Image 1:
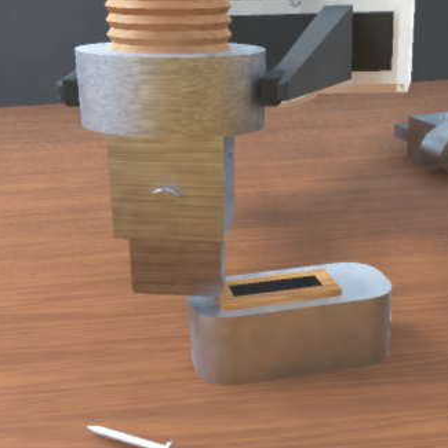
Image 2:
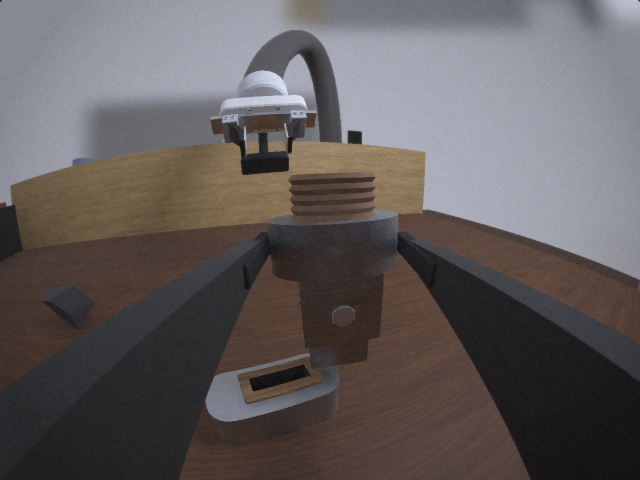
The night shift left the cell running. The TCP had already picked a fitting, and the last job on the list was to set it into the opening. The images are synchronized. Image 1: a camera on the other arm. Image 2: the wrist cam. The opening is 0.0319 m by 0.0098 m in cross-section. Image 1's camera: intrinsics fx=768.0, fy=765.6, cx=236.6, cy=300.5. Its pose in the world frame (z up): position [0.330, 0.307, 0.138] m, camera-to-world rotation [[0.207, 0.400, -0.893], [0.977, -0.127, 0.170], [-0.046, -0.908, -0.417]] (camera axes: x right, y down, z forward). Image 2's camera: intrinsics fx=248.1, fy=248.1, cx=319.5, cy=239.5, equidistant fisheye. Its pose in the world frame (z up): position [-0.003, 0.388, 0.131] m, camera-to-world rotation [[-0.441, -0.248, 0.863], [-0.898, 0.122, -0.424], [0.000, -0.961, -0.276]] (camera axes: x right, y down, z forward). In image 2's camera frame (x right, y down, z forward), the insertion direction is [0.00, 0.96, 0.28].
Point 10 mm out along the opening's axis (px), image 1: (274, 259)
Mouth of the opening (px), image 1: (275, 285)
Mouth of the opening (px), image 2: (279, 377)
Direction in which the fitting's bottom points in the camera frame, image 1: [0.00, 0.90, 0.44]
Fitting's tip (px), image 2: (338, 360)
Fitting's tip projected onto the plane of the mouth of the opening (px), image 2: (337, 362)
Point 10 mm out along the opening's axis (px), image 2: (277, 364)
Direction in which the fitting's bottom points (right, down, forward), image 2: [0.05, 0.96, 0.26]
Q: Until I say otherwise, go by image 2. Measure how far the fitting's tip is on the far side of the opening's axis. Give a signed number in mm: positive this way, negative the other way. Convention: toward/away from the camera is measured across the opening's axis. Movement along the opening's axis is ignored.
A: 10.8
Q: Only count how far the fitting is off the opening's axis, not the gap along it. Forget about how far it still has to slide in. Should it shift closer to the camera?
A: Yes
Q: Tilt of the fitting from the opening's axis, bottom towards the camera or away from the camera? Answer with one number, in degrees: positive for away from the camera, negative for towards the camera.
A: -0.9
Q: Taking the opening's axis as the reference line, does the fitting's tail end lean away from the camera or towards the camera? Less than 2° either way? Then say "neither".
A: neither
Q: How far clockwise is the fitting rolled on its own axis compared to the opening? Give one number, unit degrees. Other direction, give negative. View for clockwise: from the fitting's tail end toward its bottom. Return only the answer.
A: 18.5
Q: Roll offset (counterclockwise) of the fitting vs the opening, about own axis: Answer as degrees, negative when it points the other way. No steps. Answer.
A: -18.5
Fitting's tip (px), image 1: (179, 290)
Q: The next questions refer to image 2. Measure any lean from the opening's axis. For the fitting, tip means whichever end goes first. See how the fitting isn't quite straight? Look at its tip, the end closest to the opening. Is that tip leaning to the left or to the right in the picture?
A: Right
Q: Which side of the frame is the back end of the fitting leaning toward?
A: Left
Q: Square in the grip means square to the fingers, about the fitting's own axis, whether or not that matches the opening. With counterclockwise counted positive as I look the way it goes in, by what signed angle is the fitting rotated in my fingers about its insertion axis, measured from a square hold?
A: 7.6°
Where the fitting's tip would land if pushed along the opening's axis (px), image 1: (179, 294)
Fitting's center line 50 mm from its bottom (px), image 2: (336, 281)
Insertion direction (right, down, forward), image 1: [0.05, 0.91, 0.42]
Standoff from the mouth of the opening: 1.8 mm
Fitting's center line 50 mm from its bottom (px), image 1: (173, 148)
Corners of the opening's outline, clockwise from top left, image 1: (228, 285), (314, 275), (322, 285), (233, 296)
